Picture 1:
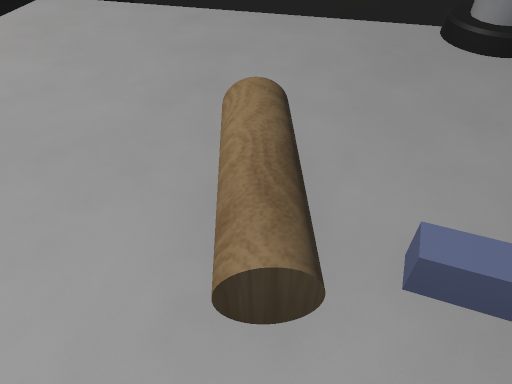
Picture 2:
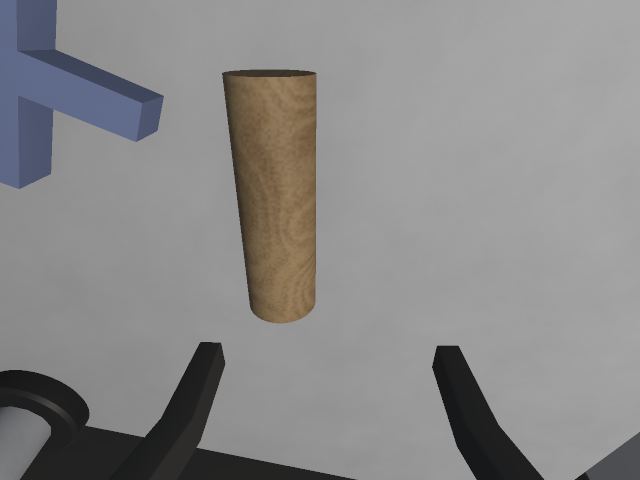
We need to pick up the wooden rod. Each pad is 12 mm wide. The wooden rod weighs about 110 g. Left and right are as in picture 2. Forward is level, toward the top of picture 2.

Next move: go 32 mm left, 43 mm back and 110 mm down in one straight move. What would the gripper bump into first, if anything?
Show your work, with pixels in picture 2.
Path of the gripper's tip: (328, 355) to (282, 274)
Height above the table: 102 mm to -7 mm
After 115 mm, a finger hits the table at (341, 271).
Answer: The table
